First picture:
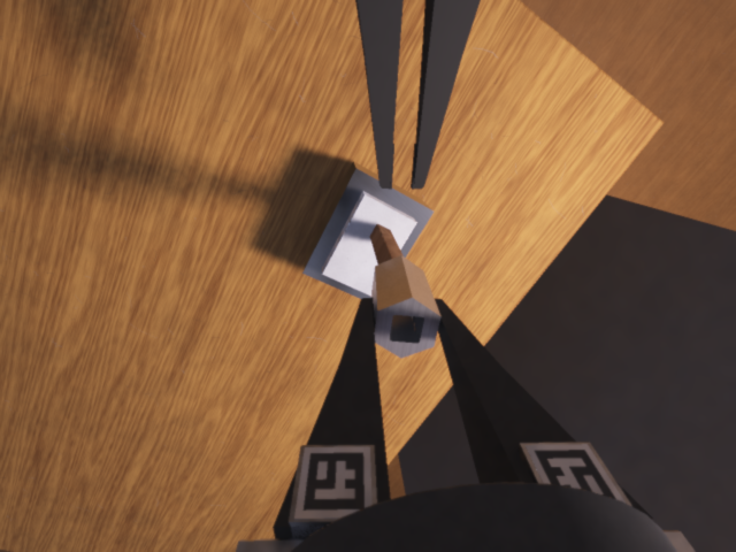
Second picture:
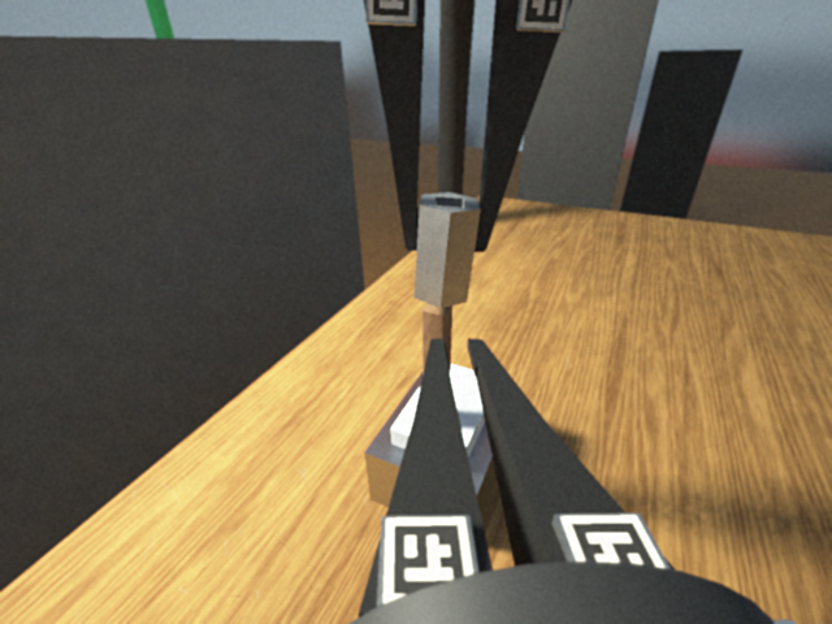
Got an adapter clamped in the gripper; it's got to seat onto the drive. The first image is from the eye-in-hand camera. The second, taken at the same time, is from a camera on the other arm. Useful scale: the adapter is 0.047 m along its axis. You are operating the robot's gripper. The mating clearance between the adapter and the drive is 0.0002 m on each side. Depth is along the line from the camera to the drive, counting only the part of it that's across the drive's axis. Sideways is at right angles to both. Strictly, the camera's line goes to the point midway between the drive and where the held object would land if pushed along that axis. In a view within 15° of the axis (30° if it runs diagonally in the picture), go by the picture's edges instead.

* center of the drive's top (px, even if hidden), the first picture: [396, 276]
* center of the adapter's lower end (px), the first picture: [397, 280]
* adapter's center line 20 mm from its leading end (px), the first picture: [400, 298]
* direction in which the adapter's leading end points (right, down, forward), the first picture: [-0.01, -0.42, 0.91]
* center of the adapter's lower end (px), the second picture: [440, 293]
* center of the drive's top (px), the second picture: [437, 307]
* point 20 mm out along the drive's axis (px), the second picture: [437, 272]
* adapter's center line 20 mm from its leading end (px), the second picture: [444, 256]
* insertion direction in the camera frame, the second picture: [0.02, 0.85, 0.53]
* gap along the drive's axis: 9 mm
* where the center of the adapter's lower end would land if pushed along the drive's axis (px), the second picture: [440, 308]
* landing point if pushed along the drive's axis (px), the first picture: [394, 273]
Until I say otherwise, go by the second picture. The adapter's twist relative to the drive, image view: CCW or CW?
CCW
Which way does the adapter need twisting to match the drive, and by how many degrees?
Clockwise, 23°
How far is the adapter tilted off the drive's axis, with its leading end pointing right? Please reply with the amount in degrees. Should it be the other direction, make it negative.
-4
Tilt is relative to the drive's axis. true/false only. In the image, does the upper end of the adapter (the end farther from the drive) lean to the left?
false
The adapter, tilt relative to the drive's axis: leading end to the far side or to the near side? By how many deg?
1° to the near side
